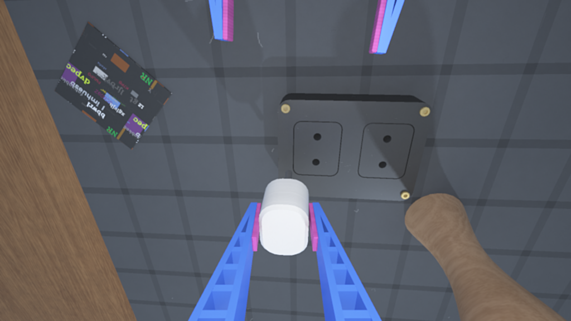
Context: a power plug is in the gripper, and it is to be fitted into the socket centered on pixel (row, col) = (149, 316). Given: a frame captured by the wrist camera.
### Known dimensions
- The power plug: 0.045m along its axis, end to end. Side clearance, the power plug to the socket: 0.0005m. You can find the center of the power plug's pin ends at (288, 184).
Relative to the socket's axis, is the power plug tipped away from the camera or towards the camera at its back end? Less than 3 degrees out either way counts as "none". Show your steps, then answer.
If it were straight, the power plug would be seen about 30° from end-on
It's seen about 34° from end-on
Its back end leans 34 - 30 = 4° away from the camera, so its leading end points towards the camera
Answer: Away
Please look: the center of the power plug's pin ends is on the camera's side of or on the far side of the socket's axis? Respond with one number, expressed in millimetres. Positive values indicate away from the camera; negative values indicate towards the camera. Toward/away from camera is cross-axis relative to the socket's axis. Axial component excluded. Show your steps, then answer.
Leading end at (288, 184), socket at (316, 149)
Gap along the axis ≈ 18.9 mm
Pushed straight in, it lands at (290, 171)
Its miss has a component of 23.3 px away from the camera
Scale that way ≈ 1.27 px/mm
Offset = 23.3 / 1.27 = 18.3 mm
Answer: 18.3
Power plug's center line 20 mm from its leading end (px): (286, 203)
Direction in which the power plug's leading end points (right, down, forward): [0.08, -0.50, 0.86]
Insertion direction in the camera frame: [0.09, -0.44, 0.89]
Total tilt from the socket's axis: 4 degrees
